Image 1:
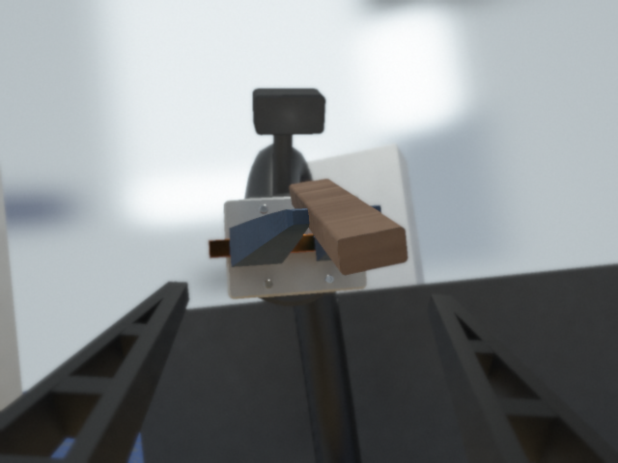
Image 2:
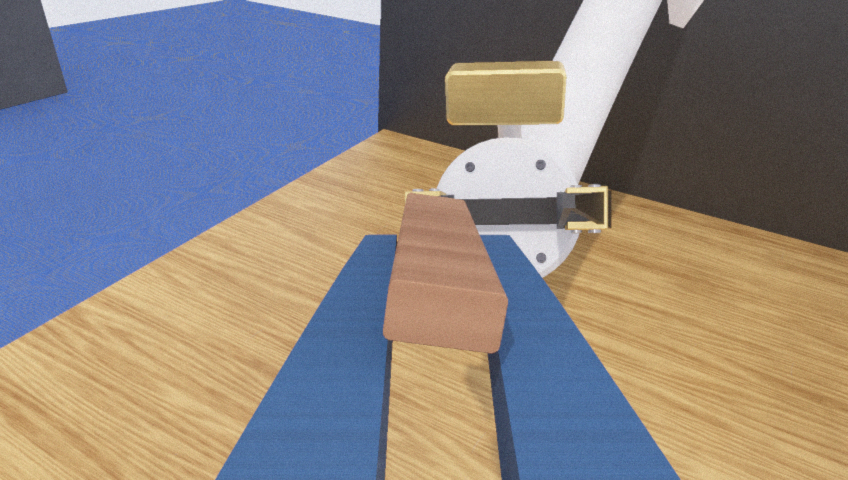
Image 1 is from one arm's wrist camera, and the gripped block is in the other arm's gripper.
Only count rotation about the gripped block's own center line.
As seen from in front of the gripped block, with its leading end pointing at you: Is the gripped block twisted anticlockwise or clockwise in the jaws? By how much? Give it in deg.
8° anticlockwise

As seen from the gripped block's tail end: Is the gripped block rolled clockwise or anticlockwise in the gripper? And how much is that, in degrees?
8° clockwise

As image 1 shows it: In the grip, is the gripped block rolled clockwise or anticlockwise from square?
anticlockwise

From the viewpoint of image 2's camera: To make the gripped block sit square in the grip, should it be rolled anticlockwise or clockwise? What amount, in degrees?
8° anticlockwise
